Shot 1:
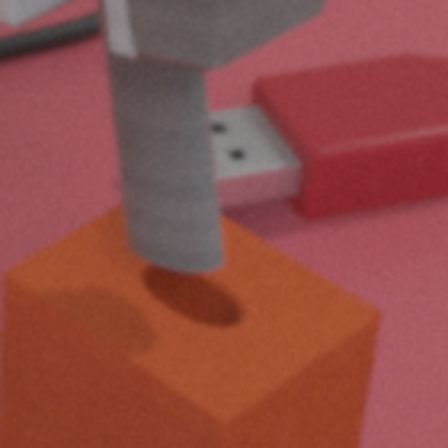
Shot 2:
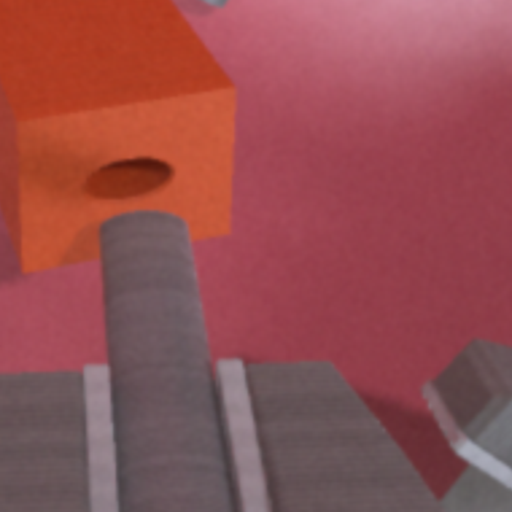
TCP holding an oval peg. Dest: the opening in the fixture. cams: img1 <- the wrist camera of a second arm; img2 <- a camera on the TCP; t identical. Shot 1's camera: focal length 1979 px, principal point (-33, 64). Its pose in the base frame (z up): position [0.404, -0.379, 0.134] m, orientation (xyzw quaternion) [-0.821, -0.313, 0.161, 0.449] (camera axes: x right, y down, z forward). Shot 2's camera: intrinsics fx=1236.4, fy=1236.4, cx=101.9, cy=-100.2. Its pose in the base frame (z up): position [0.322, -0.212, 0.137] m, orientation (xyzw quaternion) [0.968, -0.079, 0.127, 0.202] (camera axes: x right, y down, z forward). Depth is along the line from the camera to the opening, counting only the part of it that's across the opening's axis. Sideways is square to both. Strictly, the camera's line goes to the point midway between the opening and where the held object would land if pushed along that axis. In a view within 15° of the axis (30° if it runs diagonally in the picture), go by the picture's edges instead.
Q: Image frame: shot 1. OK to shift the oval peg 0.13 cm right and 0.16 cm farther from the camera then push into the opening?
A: Not yet. Swing the oval peg's back end 10 degrees right and 9 degrees closer to the camera, pivoting on its tip. Then make that move, and push it straight in.
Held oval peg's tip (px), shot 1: (175, 251)
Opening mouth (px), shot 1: (190, 291)
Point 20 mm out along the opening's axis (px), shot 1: (214, 58)
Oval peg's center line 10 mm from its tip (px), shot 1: (160, 122)
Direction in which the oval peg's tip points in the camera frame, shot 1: [0.14, 0.91, 0.39]
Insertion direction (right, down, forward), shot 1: [-0.02, 0.84, 0.55]
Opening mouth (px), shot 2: (128, 180)
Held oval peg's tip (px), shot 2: (143, 229)
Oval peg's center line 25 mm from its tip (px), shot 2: (169, 441)
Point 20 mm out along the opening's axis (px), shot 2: (202, 322)
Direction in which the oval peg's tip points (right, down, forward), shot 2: [-0.05, -0.38, 0.92]
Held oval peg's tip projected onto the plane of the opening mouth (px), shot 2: (128, 199)
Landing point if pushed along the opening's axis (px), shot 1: (170, 303)

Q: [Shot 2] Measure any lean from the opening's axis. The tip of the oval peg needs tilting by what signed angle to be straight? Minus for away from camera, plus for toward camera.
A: +5°

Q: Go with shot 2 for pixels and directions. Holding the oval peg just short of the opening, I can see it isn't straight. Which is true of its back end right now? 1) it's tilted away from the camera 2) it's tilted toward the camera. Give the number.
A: 2
